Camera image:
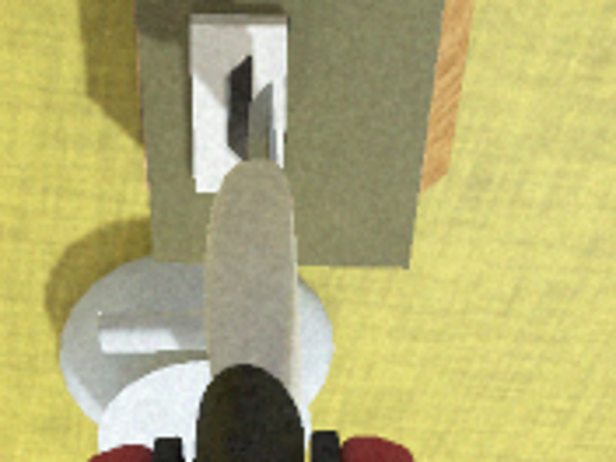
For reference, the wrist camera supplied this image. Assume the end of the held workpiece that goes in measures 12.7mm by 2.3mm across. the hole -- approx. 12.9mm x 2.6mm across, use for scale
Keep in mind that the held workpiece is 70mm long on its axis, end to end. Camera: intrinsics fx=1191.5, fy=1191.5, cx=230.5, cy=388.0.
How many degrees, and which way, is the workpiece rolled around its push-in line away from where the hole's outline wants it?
5° counterclockwise.
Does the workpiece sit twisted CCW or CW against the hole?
It sits twisted 5° CCW.
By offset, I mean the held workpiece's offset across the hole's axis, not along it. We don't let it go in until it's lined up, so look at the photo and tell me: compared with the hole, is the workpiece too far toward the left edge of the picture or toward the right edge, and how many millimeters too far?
Toward the right edge, 3 mm
